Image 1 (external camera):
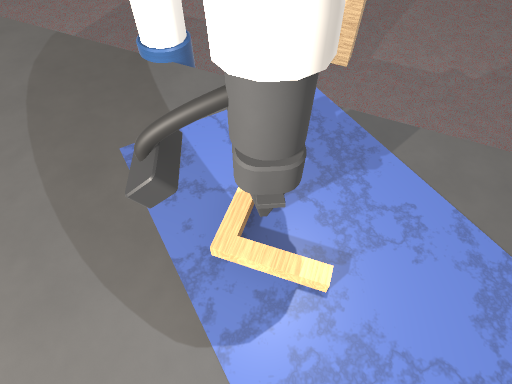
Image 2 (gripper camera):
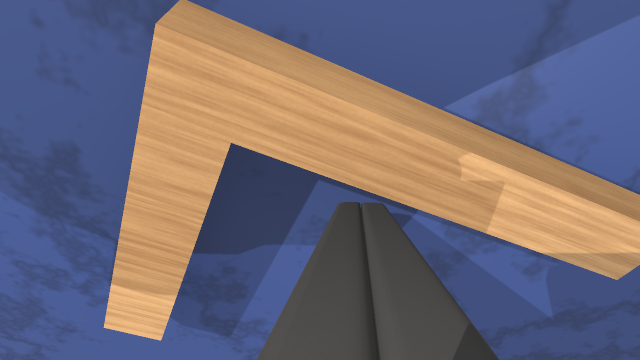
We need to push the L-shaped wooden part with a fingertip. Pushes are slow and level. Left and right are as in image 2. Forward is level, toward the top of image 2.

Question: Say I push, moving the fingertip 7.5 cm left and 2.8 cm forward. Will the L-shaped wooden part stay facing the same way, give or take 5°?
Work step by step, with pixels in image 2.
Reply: The push goes from [360, 210] to [65, 123].
In image 2, it goes mostly left.
The center of mass is at [310, 193].
The push's line passes through the center of mass.
Pushing left, through the center of mass, slides it with almost no turn.
Answer: Yes.
